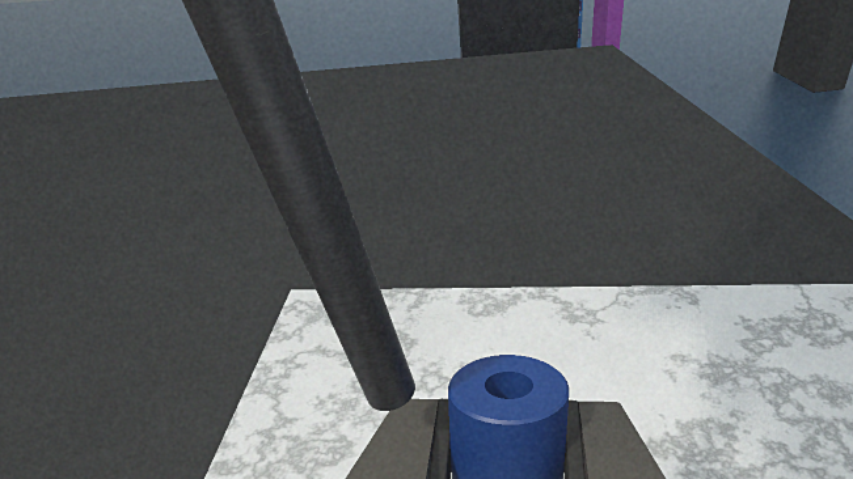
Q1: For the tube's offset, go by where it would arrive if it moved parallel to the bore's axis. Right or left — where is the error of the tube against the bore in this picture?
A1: Left
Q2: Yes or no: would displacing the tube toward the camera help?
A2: No
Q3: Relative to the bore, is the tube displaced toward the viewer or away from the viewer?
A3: Toward the viewer
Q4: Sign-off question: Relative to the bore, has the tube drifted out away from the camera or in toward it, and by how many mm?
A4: In toward the camera, 3.6 mm
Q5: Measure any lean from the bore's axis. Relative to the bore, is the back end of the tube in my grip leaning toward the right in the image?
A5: No
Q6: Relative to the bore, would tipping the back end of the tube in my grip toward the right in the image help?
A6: Yes
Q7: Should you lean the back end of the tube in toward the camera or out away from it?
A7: away
